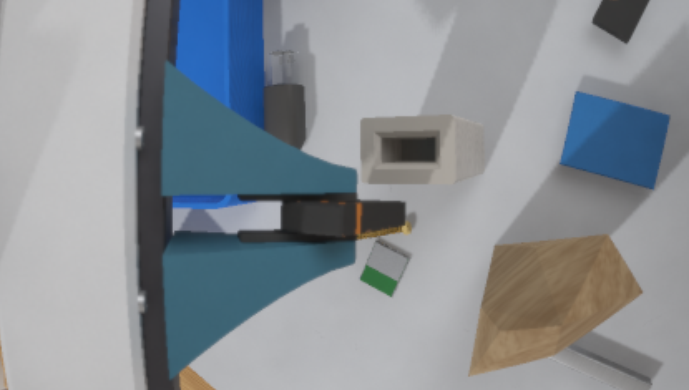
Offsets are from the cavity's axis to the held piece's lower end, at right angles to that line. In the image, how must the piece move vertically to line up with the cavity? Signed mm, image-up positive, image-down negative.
+16.0 mm

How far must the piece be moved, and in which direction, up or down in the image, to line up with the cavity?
16.0 mm up

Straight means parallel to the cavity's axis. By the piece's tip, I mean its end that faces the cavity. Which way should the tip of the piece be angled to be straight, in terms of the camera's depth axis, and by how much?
Away from the camera, 2°

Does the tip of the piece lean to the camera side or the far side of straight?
It leans to the camera side, by 2°.

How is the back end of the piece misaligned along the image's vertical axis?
Tilted up

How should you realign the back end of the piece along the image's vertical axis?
Tilt it down

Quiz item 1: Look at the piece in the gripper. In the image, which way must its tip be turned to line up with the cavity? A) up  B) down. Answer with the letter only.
A

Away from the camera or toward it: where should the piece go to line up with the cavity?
Toward it

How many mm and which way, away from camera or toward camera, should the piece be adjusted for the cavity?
9.8 mm toward the camera.

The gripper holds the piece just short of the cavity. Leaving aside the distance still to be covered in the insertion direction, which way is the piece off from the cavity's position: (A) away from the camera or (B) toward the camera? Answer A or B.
A
